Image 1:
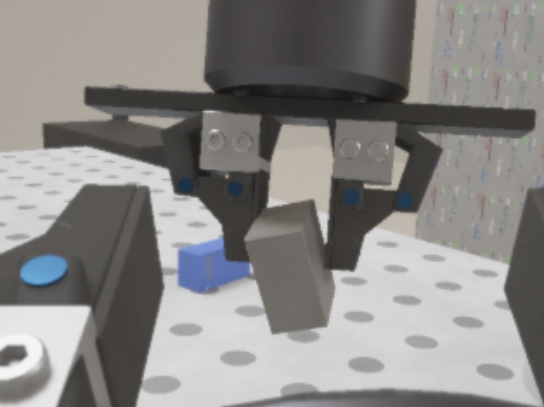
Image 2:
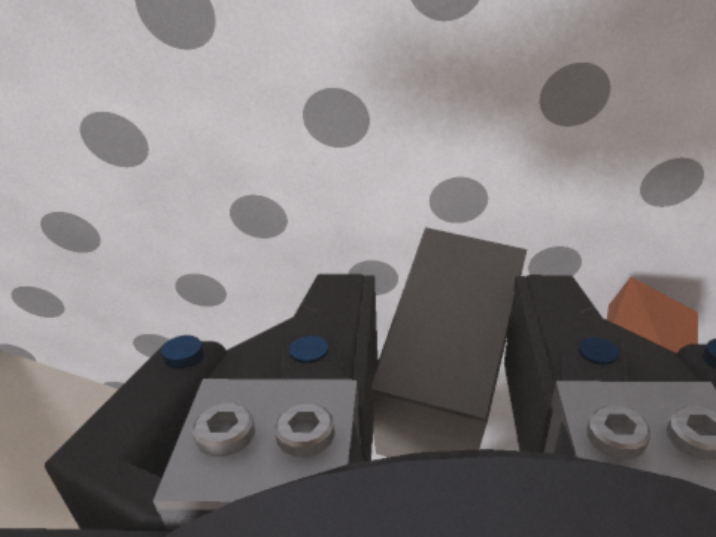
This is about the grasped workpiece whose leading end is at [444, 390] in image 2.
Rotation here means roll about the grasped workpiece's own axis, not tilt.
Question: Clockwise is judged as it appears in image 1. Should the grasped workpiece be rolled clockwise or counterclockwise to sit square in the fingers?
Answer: clockwise
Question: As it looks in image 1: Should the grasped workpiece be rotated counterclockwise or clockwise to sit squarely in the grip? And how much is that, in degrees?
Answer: 15 deg clockwise
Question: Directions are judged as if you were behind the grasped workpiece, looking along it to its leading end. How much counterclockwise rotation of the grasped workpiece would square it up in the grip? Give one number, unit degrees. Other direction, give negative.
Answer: 15
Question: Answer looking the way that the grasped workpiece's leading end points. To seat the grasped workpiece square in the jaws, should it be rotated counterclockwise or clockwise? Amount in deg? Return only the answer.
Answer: 15 deg counterclockwise
